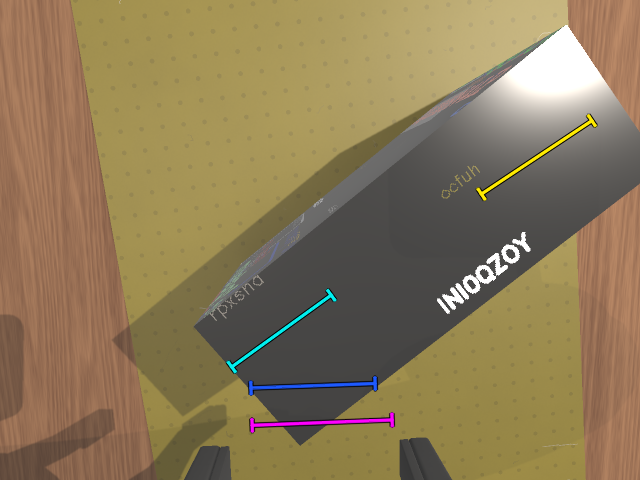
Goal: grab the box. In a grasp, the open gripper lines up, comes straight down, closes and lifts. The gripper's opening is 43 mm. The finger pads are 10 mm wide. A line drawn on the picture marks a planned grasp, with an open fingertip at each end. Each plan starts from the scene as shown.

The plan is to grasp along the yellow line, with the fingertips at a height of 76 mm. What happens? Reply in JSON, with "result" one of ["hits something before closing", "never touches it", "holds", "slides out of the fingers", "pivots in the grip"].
{"result": "hits something before closing"}

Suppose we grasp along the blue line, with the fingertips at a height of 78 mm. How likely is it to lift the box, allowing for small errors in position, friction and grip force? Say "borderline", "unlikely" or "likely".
unlikely

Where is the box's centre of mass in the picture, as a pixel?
(393, 227)
